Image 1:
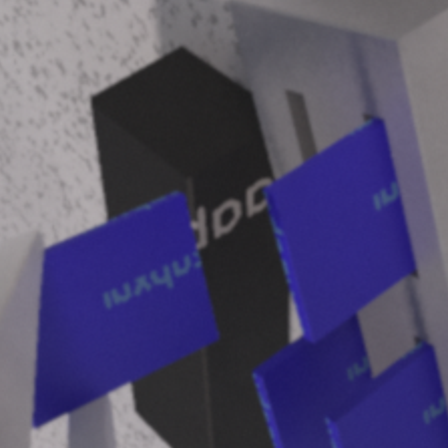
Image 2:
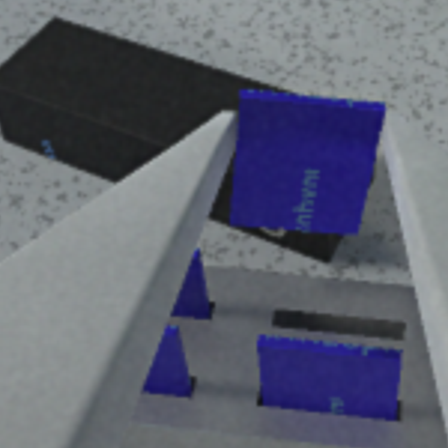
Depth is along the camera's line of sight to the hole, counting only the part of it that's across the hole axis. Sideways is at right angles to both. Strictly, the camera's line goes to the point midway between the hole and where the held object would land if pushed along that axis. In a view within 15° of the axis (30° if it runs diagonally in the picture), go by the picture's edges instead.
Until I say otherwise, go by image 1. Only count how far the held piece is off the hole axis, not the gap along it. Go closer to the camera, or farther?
Closer.
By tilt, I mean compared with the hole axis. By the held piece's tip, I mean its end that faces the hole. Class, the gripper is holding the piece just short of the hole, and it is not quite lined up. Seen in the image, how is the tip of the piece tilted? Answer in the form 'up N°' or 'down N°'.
down 8°
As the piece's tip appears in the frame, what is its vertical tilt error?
Tip tilted down
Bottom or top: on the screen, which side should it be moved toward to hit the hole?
top
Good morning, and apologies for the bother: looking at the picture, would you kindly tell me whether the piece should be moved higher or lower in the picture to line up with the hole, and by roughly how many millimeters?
Higher, by 3 mm
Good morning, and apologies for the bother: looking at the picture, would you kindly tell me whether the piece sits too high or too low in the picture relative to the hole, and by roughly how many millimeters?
Too low, by 3 mm
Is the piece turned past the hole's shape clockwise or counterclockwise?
counterclockwise
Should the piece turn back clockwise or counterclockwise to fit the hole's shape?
clockwise
